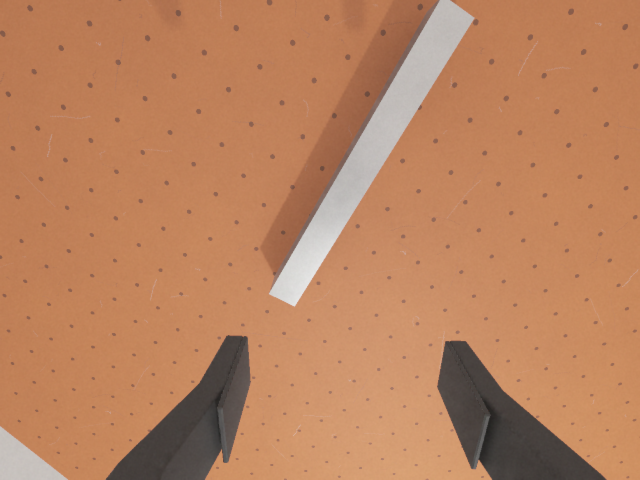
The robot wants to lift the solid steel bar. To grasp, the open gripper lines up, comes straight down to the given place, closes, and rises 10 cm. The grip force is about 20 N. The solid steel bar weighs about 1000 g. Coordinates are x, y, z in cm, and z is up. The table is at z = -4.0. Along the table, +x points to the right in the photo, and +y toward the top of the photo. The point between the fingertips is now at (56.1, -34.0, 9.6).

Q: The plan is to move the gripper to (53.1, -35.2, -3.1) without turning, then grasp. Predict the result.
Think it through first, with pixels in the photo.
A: Open fingertips: (247, 258) and (344, 260)
Their height above the table: 0.9 cm
Way in: clear.
The fingers overlap it by 2.1 cm from their tips.
Width at the pads: 3.6 cm
Once gripped, the pads press on it about 20° from head-on.
Weight: about 1000 g
Center of mass: (354, 172), 7.7 cm horizontally from the middle of where it's gripped
That's more twist than the pads can resist.
Answer: It swings in the fingers, since they grip too far from its center of mass.
